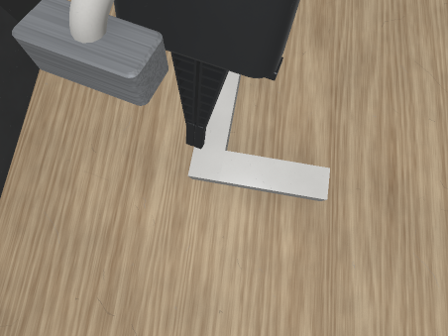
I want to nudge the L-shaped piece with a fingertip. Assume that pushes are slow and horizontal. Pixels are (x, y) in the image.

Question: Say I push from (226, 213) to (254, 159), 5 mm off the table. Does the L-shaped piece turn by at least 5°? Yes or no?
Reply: Yes
